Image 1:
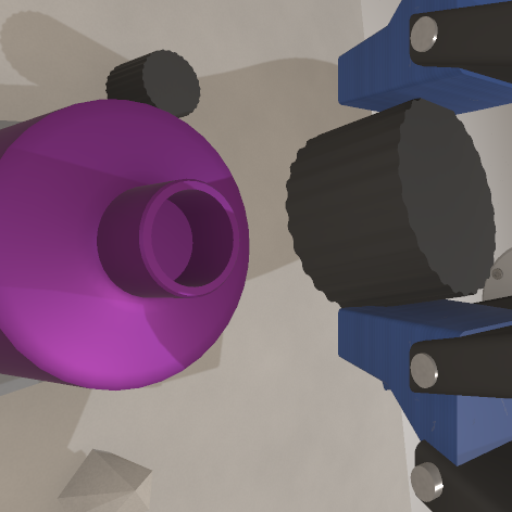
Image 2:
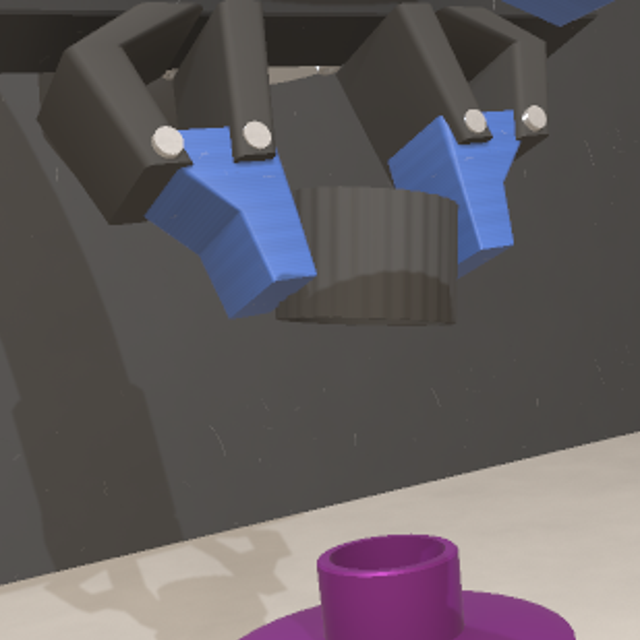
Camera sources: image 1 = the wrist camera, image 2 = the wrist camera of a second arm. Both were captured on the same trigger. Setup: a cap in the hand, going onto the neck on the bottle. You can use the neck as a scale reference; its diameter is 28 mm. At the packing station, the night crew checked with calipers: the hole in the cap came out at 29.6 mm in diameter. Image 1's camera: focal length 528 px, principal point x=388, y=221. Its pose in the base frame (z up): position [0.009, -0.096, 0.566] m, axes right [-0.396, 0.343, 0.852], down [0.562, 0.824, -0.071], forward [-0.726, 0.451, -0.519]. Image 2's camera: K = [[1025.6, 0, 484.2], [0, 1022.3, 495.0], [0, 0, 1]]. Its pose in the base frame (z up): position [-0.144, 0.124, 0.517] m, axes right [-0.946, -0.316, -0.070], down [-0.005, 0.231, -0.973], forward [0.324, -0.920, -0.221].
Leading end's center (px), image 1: x=349, y=220
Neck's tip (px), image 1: x=195, y=237
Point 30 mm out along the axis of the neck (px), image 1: x=292, y=229
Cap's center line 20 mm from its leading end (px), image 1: x=443, y=197
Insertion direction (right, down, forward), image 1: [-0.85, 0.07, 0.52]
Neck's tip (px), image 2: x=387, y=552
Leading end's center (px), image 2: x=366, y=321
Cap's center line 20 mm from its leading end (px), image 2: x=367, y=213
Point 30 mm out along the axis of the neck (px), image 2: x=373, y=401
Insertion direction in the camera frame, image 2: [0.07, 0.97, 0.22]
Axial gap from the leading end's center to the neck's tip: 45 mm
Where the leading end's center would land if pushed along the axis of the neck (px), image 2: x=388, y=550
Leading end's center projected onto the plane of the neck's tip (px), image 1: x=192, y=234
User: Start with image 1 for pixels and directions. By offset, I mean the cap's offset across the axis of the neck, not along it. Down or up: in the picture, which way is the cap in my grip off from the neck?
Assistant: up
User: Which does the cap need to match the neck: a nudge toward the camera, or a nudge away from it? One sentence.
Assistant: It needs a nudge away from the camera.
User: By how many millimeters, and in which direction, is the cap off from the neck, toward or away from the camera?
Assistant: 1 mm toward the camera
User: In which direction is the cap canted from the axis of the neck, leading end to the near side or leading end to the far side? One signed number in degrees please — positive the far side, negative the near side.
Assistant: +1
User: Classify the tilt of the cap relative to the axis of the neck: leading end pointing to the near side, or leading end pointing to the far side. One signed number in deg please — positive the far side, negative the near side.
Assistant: +1
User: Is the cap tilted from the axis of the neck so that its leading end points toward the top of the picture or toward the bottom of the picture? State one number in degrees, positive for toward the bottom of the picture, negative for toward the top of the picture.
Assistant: +8
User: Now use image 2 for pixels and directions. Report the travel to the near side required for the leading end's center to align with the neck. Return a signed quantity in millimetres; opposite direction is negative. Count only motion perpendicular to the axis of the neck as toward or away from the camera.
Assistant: +1
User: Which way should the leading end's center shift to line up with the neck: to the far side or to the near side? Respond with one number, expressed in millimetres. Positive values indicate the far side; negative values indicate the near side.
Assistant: -1
